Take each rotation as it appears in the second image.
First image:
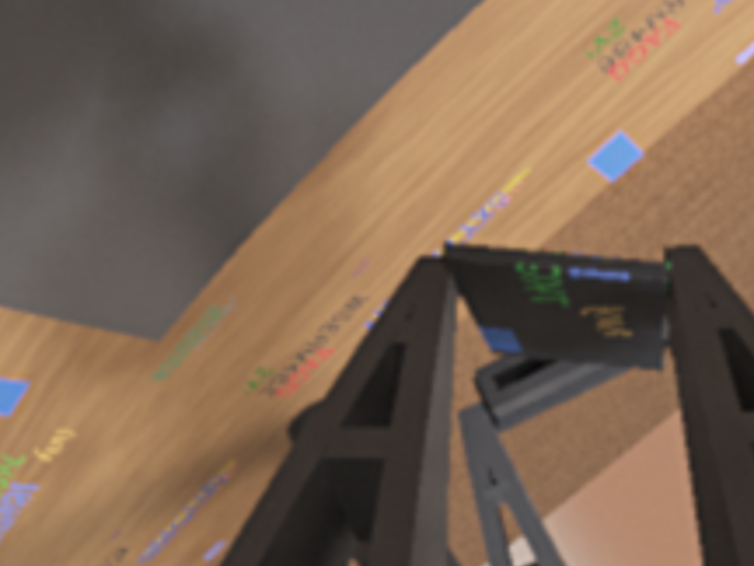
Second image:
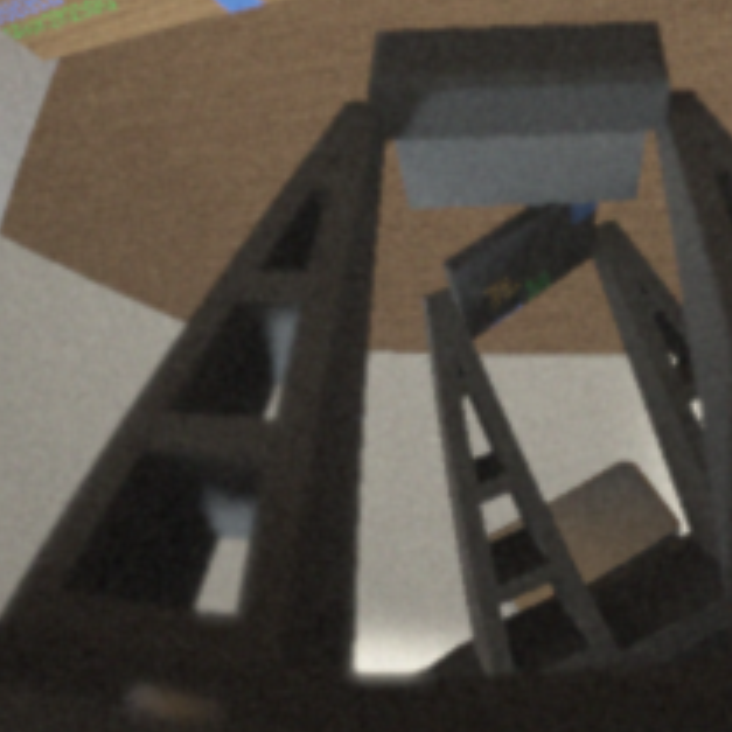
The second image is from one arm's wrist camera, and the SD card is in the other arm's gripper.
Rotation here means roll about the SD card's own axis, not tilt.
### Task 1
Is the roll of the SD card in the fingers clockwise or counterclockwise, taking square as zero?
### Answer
counterclockwise
